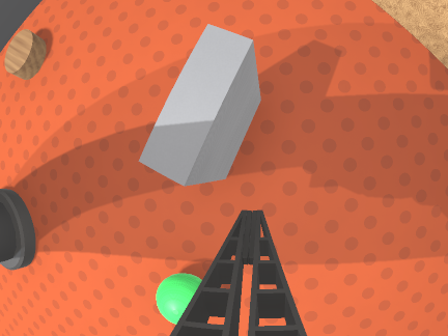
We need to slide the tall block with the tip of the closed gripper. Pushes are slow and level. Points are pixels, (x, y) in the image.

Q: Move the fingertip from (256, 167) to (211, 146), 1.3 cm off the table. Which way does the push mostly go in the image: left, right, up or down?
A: left

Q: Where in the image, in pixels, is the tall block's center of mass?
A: (217, 121)

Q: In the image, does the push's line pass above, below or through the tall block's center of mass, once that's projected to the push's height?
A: Below it

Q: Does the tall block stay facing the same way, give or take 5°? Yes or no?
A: No
